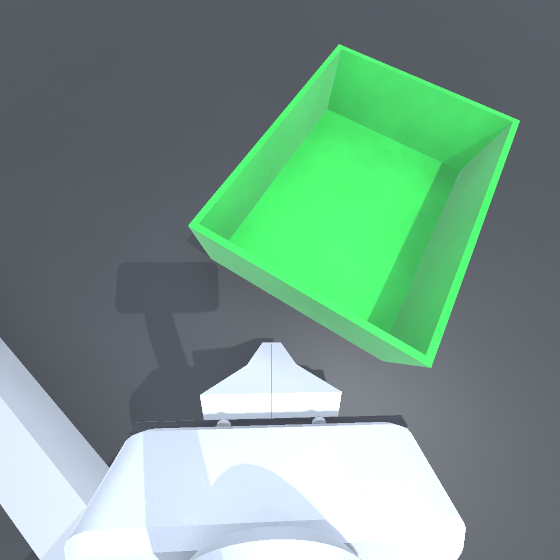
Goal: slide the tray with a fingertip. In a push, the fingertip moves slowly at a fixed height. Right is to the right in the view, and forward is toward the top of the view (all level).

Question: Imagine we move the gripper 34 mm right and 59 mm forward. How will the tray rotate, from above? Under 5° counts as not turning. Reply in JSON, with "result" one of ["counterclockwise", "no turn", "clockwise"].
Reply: {"result": "no turn"}

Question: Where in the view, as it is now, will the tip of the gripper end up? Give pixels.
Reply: (321, 259)

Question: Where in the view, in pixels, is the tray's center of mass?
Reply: (355, 199)

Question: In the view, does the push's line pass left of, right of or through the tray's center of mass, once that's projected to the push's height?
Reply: Through it
